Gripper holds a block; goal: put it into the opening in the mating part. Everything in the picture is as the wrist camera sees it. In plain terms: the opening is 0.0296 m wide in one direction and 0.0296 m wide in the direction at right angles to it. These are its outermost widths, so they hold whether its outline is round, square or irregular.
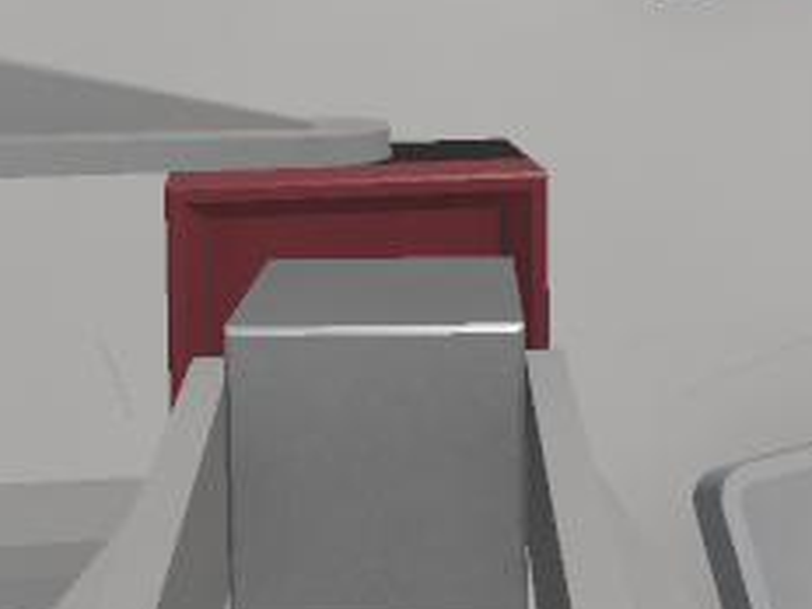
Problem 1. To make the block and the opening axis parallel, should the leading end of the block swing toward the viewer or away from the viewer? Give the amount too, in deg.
Toward, 4 degrees
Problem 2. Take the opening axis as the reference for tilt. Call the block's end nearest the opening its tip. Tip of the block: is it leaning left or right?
Right.
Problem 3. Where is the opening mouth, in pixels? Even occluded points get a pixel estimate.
(362, 368)
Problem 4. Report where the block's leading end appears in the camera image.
(393, 377)
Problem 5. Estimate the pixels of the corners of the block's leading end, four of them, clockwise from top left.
(275, 264), (506, 261), (510, 491), (279, 493)
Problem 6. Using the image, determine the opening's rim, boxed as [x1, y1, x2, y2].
[204, 210, 515, 529]
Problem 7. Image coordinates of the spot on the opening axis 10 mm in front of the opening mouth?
(371, 402)
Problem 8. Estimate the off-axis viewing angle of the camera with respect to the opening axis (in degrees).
18 degrees
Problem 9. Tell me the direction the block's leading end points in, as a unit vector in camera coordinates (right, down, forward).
[0.01, -0.02, 1.00]
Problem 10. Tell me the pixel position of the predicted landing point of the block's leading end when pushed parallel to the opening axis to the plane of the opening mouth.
(388, 364)
